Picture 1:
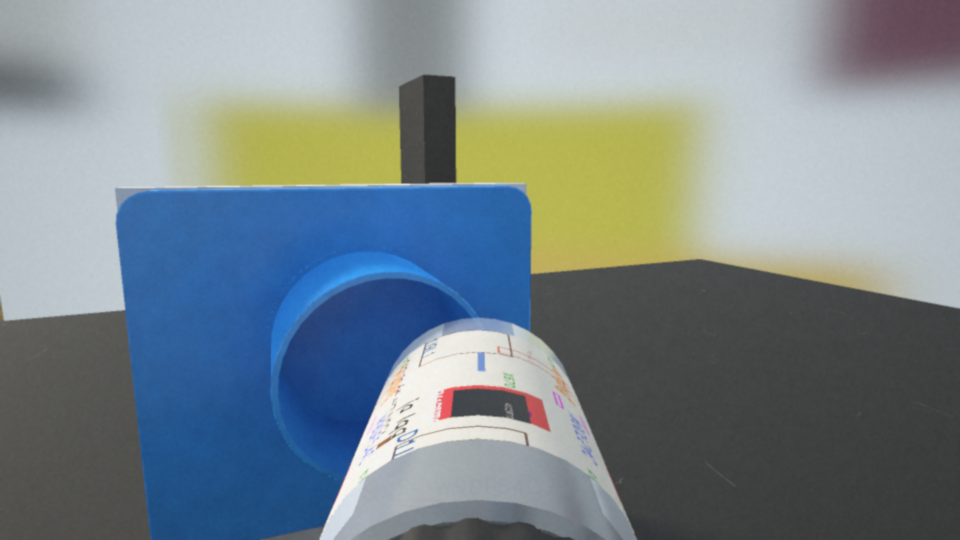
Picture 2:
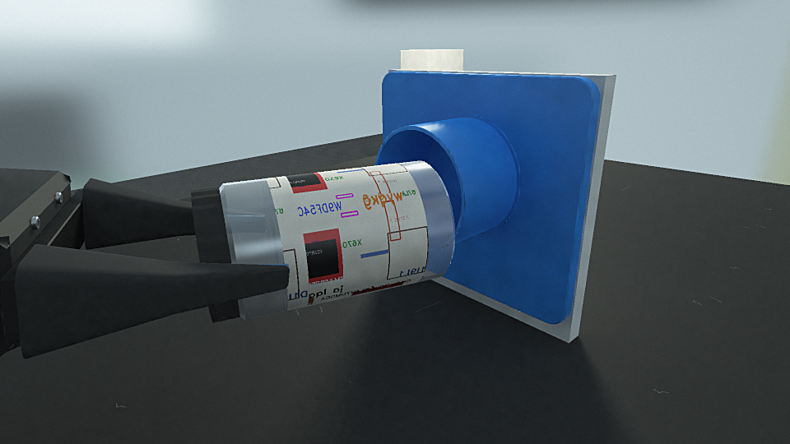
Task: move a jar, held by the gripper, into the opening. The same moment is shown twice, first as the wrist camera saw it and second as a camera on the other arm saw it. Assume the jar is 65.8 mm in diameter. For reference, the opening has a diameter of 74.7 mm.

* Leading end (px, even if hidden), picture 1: (478, 407)
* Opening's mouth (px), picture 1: (389, 381)
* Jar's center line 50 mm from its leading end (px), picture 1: (478, 491)
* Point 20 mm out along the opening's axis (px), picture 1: (401, 403)
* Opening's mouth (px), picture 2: (414, 190)
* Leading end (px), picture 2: (428, 219)
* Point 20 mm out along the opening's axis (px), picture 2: (390, 197)
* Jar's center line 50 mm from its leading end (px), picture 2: (341, 233)
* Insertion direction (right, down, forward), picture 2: [0.74, -0.24, 0.63]
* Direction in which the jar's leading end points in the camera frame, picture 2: [0.93, -0.15, 0.35]
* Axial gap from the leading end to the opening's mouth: 16.9 mm
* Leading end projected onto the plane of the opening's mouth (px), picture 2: (448, 212)
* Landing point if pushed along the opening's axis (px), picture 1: (462, 389)

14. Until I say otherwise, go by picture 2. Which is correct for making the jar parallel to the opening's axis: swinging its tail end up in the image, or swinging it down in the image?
Down

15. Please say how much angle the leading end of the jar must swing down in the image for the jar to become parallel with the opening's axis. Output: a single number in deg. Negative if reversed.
-8

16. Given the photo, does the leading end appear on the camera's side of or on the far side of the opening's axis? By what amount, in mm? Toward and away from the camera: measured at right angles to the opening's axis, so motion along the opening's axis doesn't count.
Camera's side, 21.9 mm

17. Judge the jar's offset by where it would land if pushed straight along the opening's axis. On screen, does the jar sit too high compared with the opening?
No

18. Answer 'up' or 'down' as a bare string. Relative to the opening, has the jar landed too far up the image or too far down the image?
down

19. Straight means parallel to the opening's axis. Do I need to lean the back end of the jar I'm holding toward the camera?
Yes.

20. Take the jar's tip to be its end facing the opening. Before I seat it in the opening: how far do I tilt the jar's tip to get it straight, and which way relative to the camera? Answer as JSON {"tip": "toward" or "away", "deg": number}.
{"tip": "away", "deg": 19}
